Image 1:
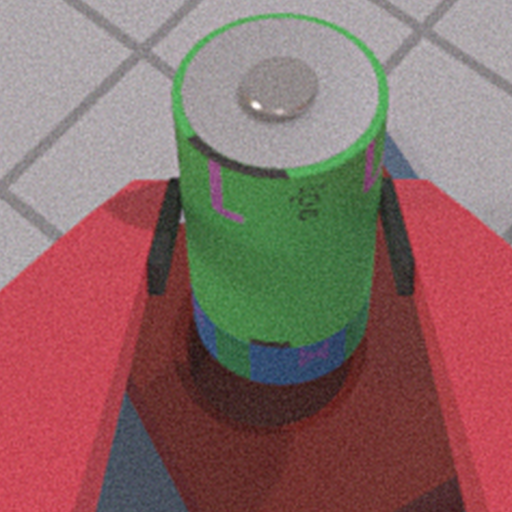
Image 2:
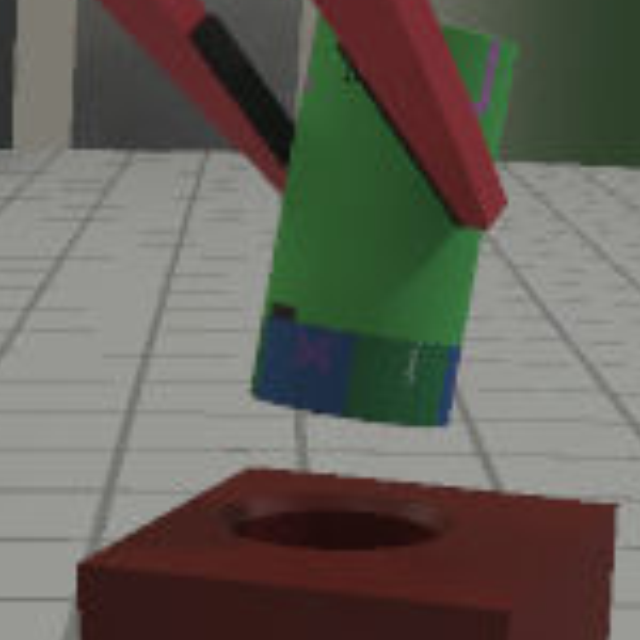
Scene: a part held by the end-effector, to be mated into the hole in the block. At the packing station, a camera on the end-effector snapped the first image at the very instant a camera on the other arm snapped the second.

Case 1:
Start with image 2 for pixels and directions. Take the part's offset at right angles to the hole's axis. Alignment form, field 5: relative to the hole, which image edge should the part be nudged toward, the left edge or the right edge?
Left edge

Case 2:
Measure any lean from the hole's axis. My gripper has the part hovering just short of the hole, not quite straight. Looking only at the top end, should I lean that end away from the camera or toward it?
Toward the camera.

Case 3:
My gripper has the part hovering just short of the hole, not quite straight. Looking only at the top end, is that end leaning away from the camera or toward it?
Away from the camera.

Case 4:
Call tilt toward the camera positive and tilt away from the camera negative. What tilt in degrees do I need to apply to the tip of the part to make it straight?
-6.8°

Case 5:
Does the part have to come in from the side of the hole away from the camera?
No

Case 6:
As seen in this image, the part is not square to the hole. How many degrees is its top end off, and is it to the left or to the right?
7.1 degrees, to the right

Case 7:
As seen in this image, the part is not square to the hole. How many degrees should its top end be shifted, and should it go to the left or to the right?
7.1 degrees, to the left

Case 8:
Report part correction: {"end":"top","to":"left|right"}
{"end":"top","to":"left"}
